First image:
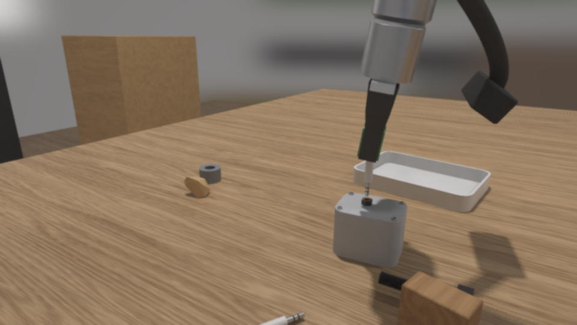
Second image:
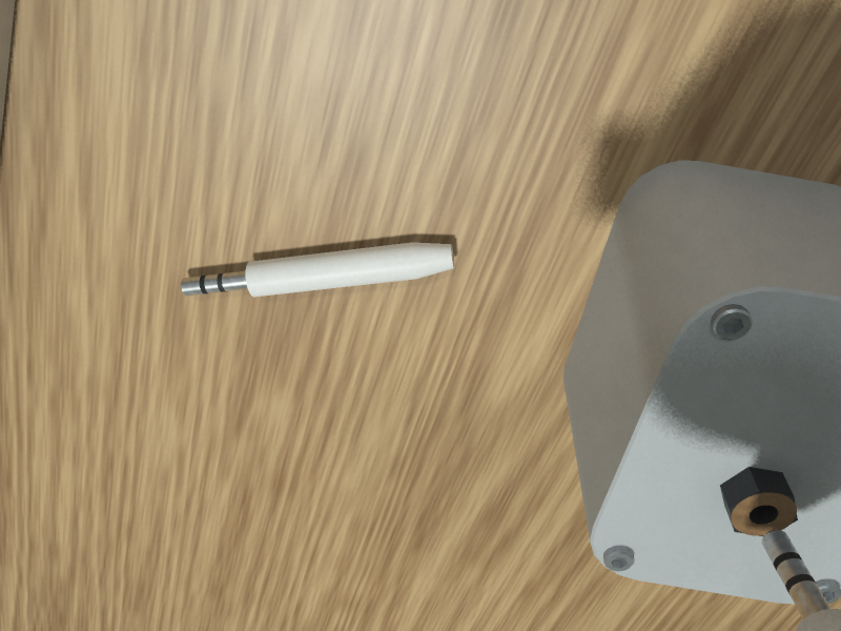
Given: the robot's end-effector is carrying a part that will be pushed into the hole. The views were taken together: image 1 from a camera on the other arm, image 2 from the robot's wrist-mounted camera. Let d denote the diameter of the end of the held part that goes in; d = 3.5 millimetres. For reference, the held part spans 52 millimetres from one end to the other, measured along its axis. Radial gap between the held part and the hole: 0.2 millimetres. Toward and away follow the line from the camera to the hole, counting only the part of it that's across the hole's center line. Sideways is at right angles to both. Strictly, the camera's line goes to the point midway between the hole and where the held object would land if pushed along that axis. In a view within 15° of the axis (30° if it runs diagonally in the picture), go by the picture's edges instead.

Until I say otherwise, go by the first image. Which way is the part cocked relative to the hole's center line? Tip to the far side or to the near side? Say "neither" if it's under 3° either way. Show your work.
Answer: If it were straight, the part would be seen about 67° from end-on
It's seen about 61° from end-on
Its rear end leans 67 - 61 = 6° to the near side, so its tip points to the far side
=> far side
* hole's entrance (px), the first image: (367, 199)
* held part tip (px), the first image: (366, 195)
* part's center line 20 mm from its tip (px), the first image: (368, 174)
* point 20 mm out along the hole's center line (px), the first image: (368, 177)
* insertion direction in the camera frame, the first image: [-0.01, 0.95, 0.32]
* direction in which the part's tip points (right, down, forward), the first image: [0.00, 0.91, 0.41]
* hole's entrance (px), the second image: (763, 514)
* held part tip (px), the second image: (772, 536)
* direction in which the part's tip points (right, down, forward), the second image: [-0.03, -0.53, 0.85]
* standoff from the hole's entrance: 3.3 mm
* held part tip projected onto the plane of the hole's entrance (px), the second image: (764, 517)
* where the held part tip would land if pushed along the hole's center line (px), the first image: (366, 199)
